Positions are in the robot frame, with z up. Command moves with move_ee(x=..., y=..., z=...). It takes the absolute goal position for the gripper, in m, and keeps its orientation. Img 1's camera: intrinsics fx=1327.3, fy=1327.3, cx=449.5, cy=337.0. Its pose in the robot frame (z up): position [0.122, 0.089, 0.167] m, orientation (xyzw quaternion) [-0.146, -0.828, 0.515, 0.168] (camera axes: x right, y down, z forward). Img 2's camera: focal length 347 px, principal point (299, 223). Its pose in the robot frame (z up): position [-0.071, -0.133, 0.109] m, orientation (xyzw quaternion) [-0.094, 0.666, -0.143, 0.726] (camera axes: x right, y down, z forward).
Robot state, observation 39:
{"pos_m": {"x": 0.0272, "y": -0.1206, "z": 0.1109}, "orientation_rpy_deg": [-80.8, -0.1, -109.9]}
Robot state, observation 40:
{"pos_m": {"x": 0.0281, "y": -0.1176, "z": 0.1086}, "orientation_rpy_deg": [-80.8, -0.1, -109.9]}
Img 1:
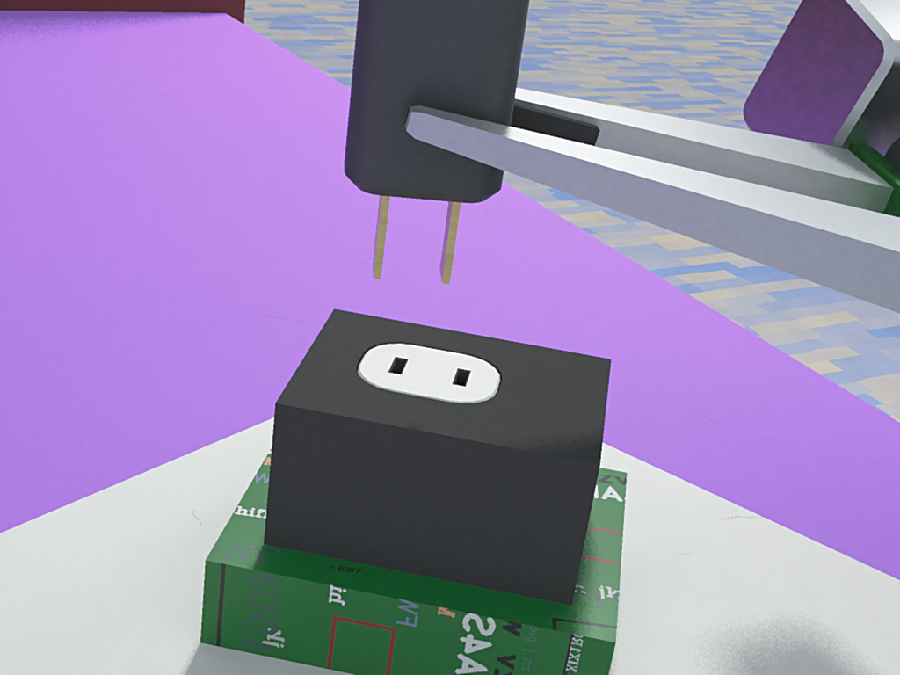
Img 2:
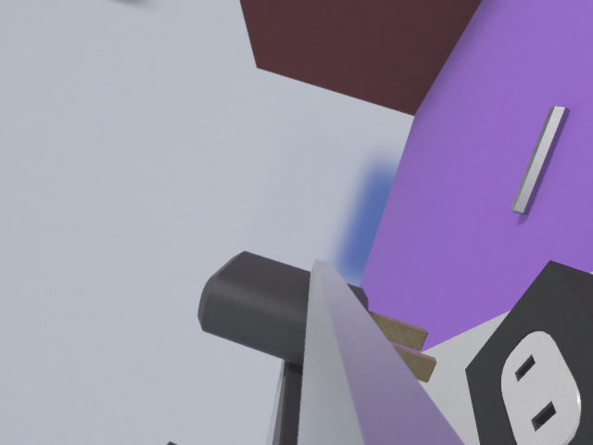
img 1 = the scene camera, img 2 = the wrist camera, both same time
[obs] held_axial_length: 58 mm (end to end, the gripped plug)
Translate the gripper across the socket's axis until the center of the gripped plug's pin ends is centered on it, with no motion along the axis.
move_ee(x=0.0203, y=-0.1197, z=0.1086)
